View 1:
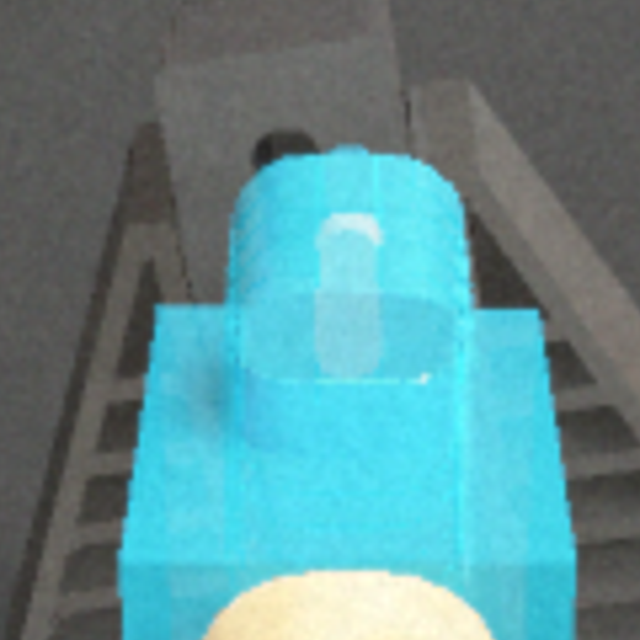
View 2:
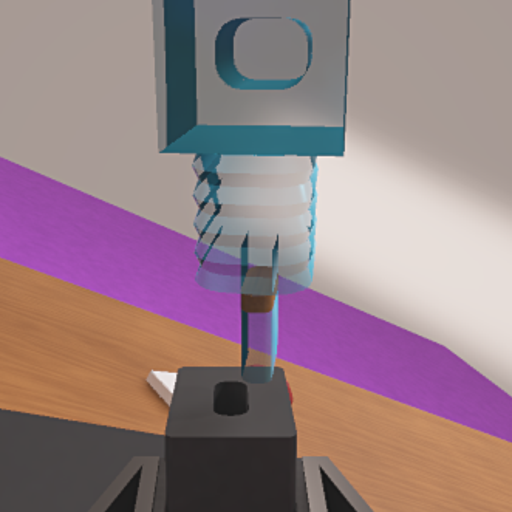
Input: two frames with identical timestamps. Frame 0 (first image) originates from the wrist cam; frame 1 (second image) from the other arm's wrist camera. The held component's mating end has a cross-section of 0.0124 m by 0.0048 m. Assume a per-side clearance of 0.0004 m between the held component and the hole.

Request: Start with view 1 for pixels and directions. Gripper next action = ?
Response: Swing the held component's rear end 8° closer to the camera, pivoting on its leading end. Turn it 9° counterclockwise, as seen from its rear end. Shift the held component 4 mm left and 2 mm farther from the camera. Then guide it straight in.
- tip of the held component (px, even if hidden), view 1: (348, 213)
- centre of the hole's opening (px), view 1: (294, 205)
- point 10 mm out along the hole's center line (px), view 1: (289, 249)
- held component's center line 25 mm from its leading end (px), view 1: (348, 379)
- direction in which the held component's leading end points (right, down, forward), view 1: [0.00, -0.42, 0.91]
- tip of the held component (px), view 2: (259, 364)
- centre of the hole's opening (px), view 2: (230, 397)
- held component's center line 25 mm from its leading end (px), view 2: (260, 215)
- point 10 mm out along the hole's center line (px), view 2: (230, 338)
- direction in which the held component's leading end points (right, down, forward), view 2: [0.01, 0.96, 0.29]
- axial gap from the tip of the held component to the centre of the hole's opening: 5 mm
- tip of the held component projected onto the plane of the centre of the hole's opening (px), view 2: (259, 395)
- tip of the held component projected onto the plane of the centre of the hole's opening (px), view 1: (349, 191)

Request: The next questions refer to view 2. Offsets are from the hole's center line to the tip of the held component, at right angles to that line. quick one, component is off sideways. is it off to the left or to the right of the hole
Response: to the right

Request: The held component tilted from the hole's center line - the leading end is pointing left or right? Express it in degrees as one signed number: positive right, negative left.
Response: 0
